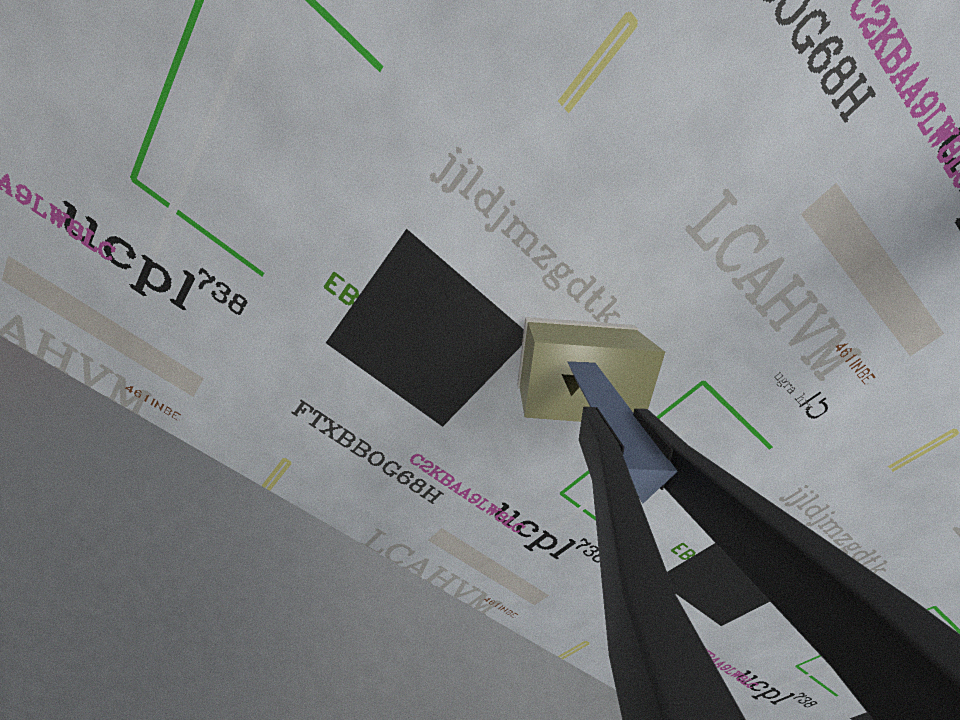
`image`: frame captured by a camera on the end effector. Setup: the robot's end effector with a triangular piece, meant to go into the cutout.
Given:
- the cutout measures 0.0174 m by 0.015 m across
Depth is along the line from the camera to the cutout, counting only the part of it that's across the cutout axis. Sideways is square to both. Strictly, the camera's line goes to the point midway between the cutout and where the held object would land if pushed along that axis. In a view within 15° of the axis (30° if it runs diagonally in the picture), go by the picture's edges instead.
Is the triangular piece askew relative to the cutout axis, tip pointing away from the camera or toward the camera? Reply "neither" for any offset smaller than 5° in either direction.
neither
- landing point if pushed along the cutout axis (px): (578, 366)
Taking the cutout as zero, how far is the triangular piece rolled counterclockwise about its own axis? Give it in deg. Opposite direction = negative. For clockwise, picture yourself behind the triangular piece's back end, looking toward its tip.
2
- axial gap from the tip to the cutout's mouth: 3.8 mm
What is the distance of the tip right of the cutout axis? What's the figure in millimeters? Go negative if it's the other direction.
6.8
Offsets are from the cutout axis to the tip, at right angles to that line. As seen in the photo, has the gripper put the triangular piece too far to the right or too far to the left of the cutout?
It has put it too far to the right.
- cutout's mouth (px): (574, 382)
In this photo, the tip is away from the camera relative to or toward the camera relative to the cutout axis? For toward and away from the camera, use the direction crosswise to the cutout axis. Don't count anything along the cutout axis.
toward
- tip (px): (580, 369)
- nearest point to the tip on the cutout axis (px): (575, 385)
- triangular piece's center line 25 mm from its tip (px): (591, 387)
